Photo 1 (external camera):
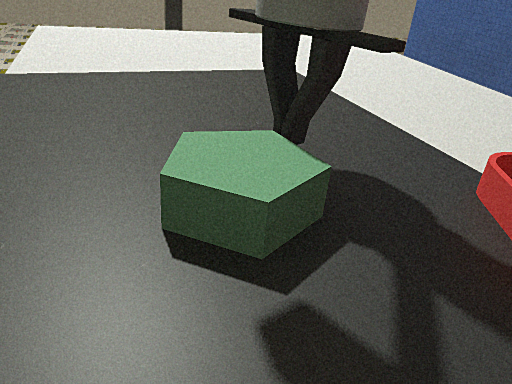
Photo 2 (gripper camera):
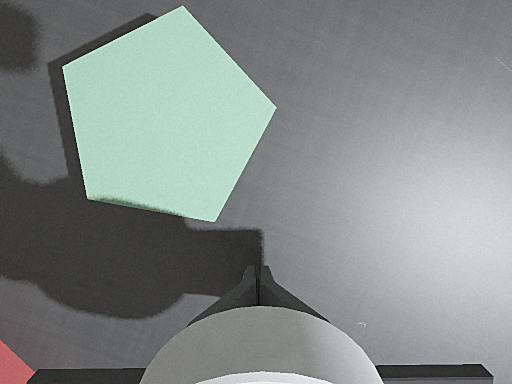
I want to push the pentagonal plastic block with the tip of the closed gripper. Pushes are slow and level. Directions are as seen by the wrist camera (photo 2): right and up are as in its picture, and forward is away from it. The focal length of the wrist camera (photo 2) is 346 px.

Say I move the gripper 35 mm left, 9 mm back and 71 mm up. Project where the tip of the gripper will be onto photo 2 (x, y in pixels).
(182, 140)

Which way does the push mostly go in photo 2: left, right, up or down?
up

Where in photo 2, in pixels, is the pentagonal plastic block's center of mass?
(173, 125)

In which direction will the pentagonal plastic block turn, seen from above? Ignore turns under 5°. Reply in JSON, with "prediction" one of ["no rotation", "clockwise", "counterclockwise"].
{"prediction": "no rotation"}

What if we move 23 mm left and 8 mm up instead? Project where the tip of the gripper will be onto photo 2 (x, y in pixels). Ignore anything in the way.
(211, 271)

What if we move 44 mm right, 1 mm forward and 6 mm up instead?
(347, 274)
